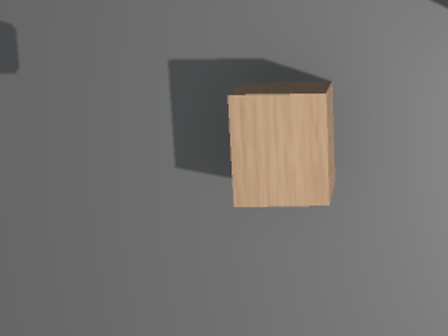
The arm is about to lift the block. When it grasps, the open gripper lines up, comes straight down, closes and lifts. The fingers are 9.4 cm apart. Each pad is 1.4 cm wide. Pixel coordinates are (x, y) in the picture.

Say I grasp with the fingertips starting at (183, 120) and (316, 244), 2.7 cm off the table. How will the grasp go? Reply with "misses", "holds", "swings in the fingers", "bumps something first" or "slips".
slips
